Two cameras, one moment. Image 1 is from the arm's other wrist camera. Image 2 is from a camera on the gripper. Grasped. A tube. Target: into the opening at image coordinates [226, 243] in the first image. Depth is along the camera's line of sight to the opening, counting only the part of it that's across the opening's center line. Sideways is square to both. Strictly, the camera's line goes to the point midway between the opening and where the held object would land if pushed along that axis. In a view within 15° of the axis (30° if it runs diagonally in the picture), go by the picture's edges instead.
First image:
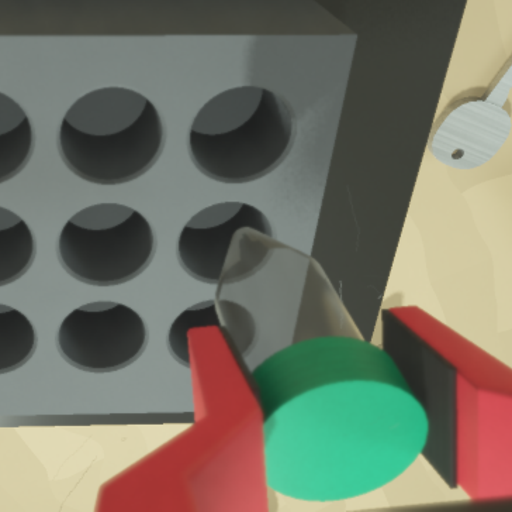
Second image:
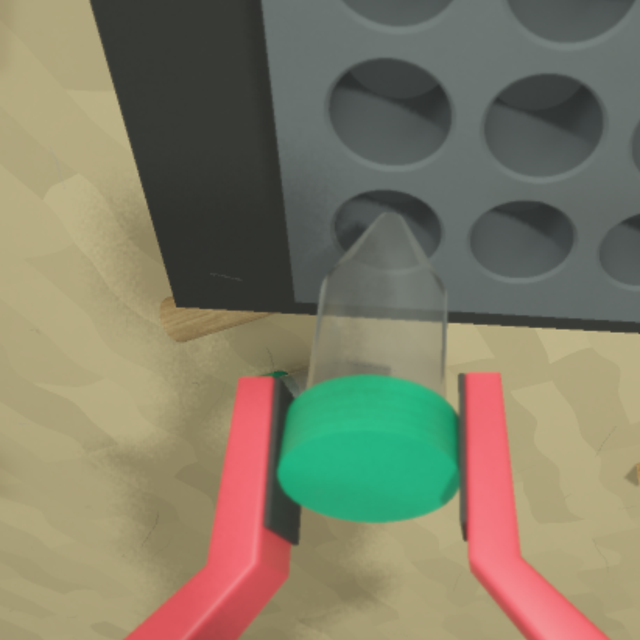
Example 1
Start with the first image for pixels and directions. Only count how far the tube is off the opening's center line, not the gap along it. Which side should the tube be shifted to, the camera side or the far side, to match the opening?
The far side, 11.2 mm.
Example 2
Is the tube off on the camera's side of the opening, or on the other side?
the camera's side
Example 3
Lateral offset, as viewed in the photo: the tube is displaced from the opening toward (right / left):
Right
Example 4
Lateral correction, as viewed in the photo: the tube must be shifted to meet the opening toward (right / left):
Left
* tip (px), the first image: (244, 237)
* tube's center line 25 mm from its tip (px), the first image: (279, 314)
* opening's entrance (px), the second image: (390, 118)
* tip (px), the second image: (390, 223)
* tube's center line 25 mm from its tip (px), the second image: (382, 325)
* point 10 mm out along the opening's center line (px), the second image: (387, 152)
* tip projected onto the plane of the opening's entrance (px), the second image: (394, 171)
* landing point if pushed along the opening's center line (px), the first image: (227, 201)
